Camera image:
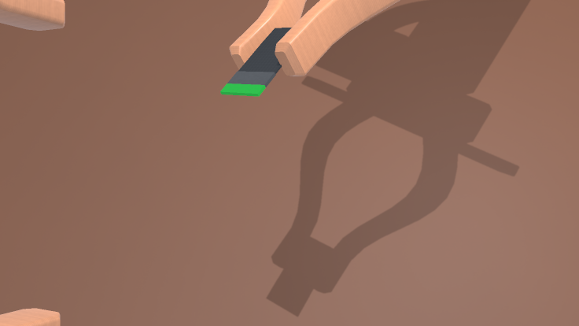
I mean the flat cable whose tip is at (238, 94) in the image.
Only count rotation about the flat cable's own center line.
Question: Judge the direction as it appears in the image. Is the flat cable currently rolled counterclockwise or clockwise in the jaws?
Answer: clockwise
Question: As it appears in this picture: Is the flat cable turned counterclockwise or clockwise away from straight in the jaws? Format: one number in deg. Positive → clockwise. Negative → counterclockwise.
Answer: 5
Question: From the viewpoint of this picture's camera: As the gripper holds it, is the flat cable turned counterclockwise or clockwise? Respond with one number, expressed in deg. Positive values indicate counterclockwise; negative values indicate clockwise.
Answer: -5
